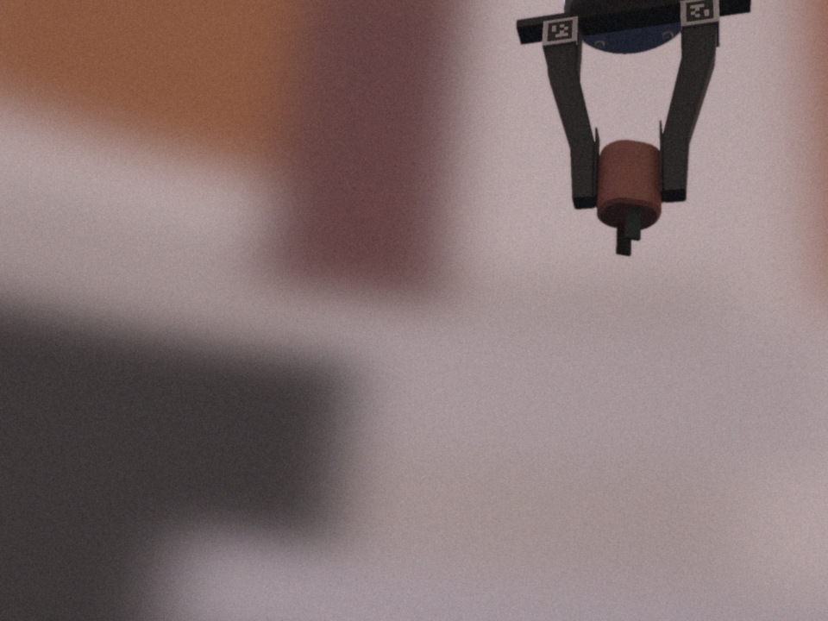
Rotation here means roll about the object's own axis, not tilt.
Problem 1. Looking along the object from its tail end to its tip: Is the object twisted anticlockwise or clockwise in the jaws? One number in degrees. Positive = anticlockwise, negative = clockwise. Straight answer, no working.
23

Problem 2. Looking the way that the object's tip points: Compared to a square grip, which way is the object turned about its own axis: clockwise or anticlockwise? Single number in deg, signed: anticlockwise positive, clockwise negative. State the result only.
23

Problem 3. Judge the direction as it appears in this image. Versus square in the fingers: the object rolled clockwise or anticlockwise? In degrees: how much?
Clockwise, 23°
